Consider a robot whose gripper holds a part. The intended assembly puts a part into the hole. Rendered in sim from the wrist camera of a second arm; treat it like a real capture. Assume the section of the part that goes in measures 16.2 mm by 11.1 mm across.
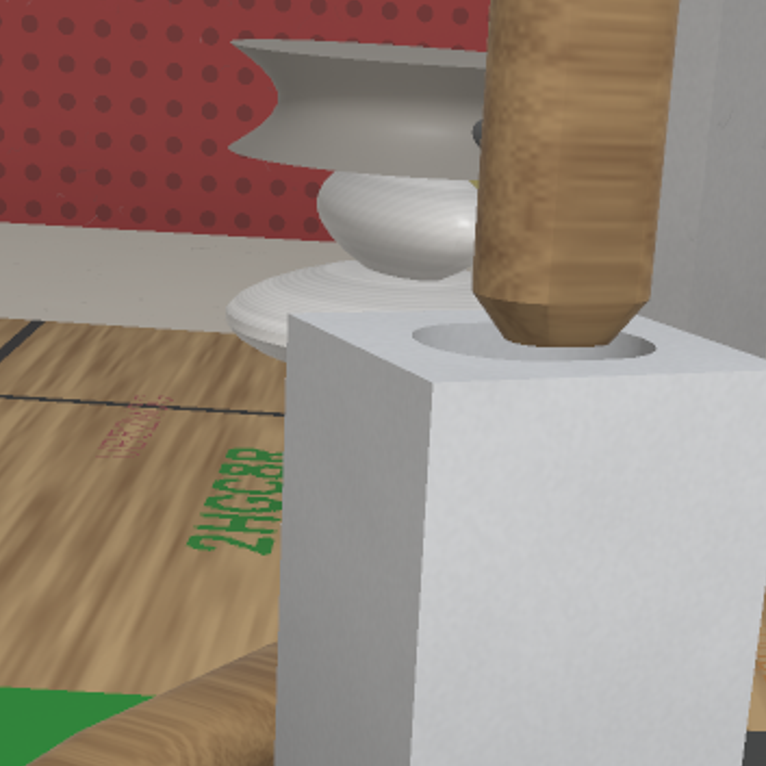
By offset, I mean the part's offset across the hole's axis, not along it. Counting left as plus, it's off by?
-2 mm
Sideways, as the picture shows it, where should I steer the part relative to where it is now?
Further left
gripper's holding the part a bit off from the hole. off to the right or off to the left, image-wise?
to the right
